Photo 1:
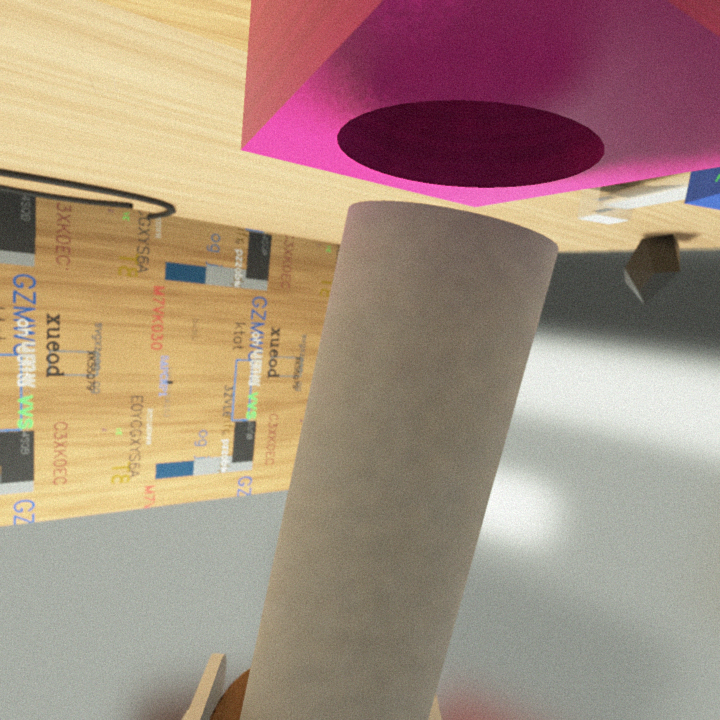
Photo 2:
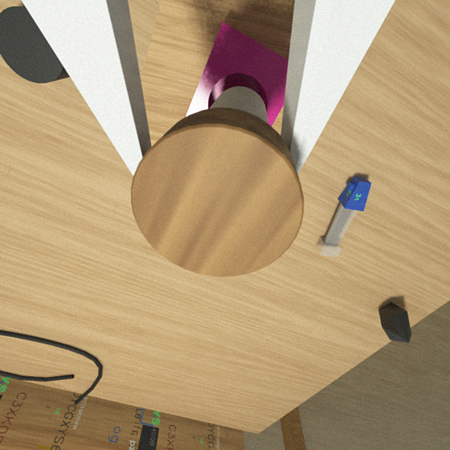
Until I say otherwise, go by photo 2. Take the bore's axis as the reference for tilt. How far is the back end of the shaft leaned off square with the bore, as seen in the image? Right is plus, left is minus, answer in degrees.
-6°
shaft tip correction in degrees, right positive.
-6
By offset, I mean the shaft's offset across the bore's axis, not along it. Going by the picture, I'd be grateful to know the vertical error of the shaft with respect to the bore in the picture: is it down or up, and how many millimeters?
Down, 3.0 mm
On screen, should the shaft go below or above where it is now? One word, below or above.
above
